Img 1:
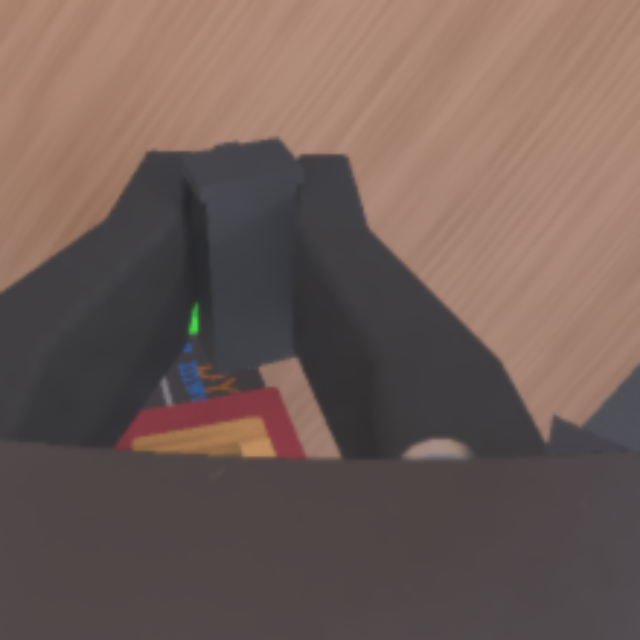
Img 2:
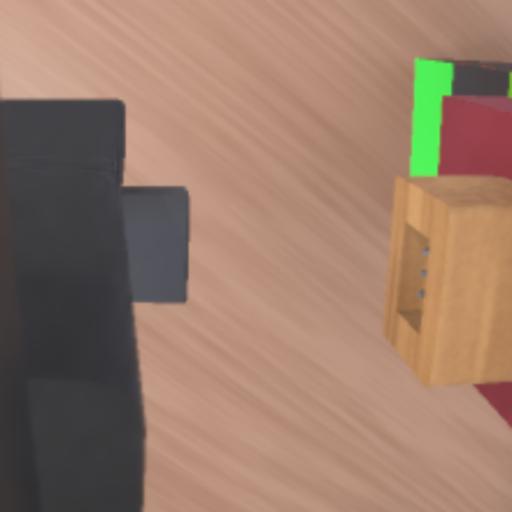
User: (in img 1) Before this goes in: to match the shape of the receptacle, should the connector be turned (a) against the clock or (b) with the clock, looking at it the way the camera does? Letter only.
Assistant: b
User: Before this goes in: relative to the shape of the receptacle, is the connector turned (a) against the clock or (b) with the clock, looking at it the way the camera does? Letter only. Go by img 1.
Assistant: a
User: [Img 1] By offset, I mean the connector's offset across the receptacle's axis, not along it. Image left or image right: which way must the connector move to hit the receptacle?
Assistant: Image left
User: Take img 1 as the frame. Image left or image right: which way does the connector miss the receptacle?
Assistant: Image right
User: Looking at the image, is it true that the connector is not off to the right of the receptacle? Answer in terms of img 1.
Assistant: No
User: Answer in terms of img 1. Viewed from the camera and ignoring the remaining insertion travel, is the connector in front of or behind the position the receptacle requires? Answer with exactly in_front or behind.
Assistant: in_front
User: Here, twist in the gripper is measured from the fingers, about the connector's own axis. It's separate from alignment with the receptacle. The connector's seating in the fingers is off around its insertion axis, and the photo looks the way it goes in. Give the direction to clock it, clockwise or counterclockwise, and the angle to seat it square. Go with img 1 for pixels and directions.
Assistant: clockwise, 24°
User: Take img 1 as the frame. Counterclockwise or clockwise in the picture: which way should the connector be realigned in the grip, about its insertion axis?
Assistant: clockwise
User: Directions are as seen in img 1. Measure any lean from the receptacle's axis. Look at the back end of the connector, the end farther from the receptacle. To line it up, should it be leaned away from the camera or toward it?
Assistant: Toward it
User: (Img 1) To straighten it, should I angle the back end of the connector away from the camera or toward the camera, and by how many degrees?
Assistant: Toward the camera, 3 degrees
